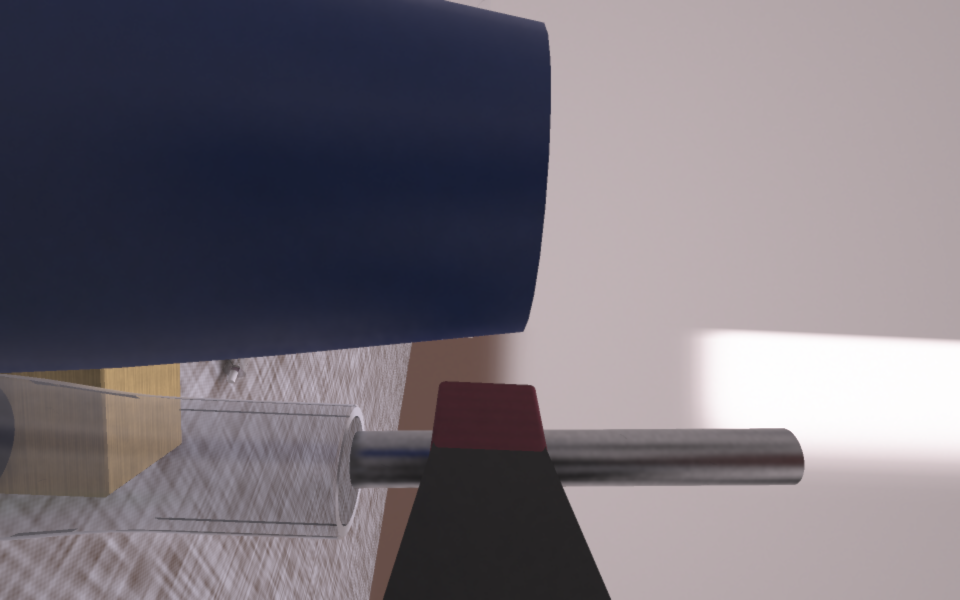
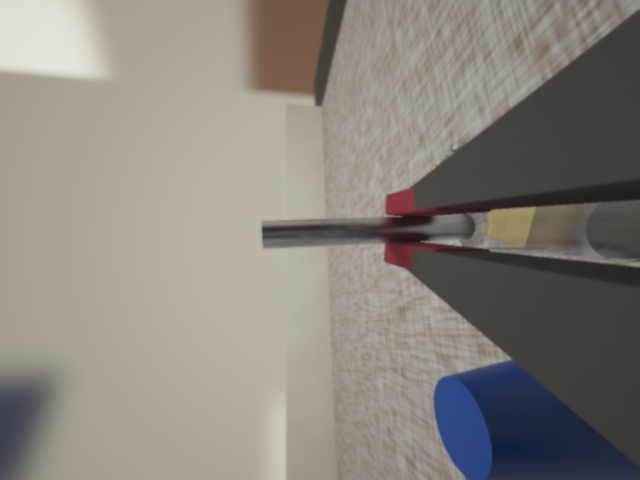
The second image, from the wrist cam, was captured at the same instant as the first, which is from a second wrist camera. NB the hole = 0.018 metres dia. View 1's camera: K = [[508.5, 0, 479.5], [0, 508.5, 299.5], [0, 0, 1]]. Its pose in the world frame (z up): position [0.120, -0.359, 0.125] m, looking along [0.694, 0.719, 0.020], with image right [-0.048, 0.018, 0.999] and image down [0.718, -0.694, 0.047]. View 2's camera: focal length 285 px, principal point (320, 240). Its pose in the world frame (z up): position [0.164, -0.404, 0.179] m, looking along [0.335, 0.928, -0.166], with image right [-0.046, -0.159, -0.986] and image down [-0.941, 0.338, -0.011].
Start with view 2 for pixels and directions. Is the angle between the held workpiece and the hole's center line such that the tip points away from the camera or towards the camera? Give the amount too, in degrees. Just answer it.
0 deg

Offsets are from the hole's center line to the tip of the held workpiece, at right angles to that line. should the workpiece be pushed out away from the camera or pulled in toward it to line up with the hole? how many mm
pulled in toward the camera, 2 mm

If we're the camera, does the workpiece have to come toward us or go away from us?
toward us

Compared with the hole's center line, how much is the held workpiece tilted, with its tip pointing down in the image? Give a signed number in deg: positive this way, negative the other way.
-3

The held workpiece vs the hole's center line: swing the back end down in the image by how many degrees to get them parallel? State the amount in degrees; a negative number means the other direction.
-3
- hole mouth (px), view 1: (351, 469)
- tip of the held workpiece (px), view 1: (356, 459)
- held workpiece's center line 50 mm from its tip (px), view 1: (641, 457)
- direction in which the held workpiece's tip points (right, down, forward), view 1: [-1.00, 0.01, 0.00]
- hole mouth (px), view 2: (470, 225)
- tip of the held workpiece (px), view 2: (466, 226)
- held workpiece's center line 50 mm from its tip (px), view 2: (337, 232)
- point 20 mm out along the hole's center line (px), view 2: (420, 223)
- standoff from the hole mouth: 0 mm
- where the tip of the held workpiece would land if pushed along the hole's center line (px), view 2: (467, 226)
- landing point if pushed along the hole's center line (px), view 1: (354, 459)

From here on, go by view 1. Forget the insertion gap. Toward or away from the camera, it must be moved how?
Toward the camera
